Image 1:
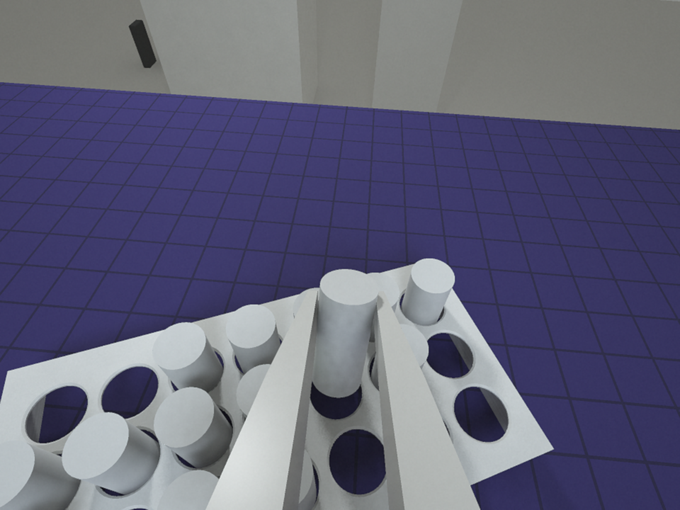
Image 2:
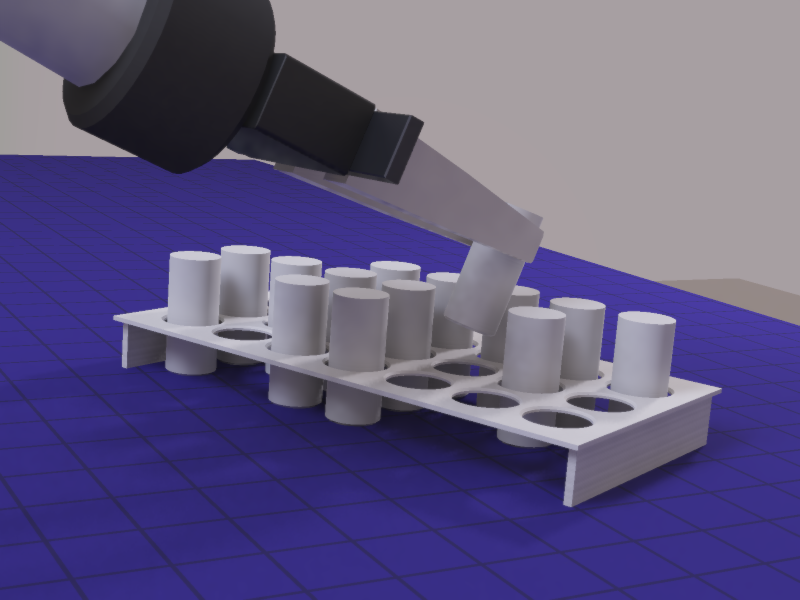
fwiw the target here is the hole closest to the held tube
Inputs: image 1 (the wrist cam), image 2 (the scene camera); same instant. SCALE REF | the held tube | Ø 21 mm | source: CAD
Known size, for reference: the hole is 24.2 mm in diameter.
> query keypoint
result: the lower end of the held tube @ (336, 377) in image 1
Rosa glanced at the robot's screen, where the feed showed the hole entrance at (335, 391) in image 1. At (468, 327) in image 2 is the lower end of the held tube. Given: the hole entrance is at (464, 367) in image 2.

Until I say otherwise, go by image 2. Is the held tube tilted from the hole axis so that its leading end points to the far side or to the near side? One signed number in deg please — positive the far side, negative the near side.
-8

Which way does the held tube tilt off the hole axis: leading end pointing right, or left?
Left

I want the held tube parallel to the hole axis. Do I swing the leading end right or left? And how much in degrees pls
17° right

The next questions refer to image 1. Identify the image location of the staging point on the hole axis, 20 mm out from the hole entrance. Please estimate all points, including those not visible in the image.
(336, 373)

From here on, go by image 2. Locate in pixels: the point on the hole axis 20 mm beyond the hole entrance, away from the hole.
(469, 316)

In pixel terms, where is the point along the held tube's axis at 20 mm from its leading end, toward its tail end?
(488, 278)

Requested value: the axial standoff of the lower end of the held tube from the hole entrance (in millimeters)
16

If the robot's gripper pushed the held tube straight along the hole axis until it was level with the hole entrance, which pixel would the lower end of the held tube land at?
(464, 367)

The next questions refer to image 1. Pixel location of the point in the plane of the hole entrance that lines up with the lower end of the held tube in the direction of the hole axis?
(335, 391)
